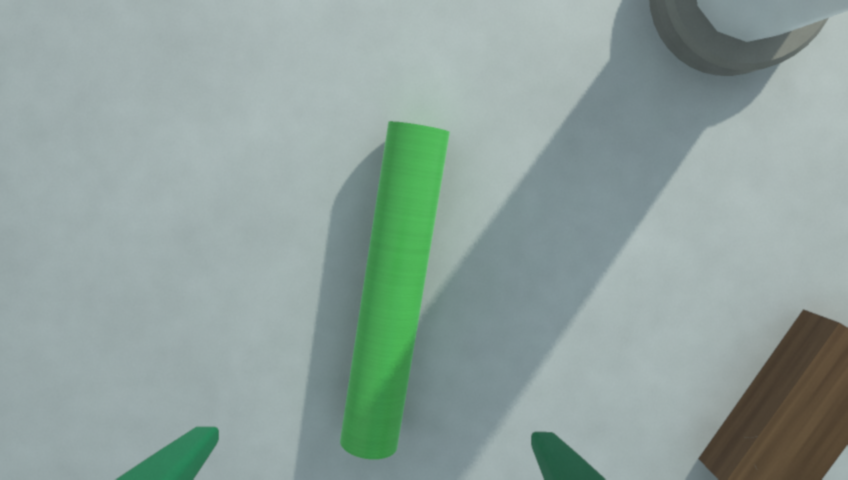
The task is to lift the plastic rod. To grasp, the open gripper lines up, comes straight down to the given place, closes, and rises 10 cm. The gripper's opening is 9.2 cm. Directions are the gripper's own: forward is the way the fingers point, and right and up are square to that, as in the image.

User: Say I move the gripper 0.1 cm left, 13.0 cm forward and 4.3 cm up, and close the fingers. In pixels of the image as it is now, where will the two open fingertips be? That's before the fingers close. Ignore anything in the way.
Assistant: (304, 234) and (480, 237)

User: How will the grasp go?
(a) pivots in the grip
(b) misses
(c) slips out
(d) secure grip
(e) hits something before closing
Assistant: d

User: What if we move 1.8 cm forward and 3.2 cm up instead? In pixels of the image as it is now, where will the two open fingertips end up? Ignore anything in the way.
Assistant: (237, 313) and (523, 318)

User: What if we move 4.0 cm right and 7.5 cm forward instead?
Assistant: (374, 350) and (585, 354)

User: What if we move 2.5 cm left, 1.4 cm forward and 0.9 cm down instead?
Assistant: (156, 438) and (443, 442)
